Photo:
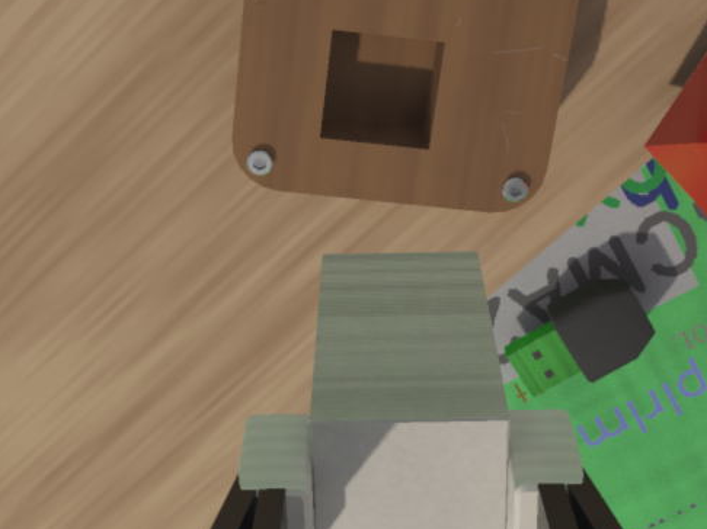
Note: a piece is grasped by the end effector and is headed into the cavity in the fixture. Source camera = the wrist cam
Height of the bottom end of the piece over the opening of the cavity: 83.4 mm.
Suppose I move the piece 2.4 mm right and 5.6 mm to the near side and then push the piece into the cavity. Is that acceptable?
Not yet. Swing the piece's back end 2 deg right, pivoting on its leading end. Turn it 8 deg clockwise, as seen from its back end. Then make that move, and slide it straight in.
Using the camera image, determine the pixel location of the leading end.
(400, 321)
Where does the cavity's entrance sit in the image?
(381, 90)
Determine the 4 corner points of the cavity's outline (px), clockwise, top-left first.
(332, 29), (445, 42), (429, 149), (319, 138)
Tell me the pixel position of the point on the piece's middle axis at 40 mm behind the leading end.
(409, 493)
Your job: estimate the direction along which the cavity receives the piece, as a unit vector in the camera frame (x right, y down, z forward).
[-0.05, -0.41, 0.91]
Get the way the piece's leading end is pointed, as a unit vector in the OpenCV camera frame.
[-0.01, -0.40, 0.92]
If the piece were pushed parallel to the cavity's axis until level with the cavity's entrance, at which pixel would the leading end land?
(373, 122)
